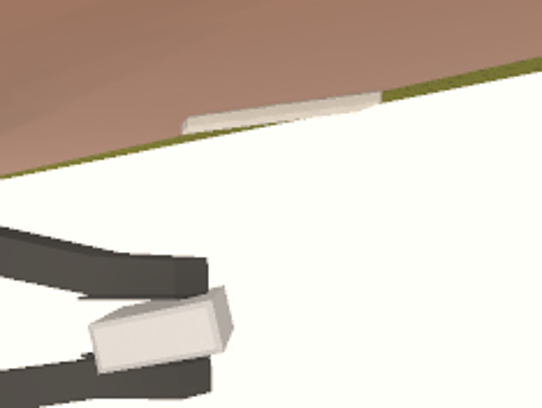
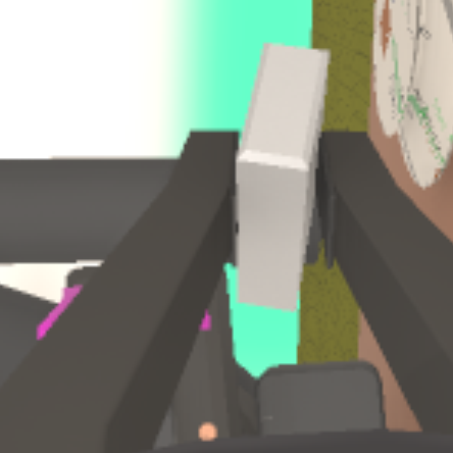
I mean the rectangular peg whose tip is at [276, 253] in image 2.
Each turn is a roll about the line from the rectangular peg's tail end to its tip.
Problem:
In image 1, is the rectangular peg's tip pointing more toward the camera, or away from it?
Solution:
Toward
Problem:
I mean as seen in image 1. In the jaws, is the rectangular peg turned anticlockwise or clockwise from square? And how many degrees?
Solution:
Anticlockwise, 9.9 degrees
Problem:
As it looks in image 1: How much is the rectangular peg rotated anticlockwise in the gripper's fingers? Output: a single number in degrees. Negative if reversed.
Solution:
9.9
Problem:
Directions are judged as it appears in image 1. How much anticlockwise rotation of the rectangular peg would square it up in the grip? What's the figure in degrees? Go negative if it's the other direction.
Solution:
-9.9
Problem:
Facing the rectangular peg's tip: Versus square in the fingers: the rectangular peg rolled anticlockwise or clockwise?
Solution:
Anticlockwise
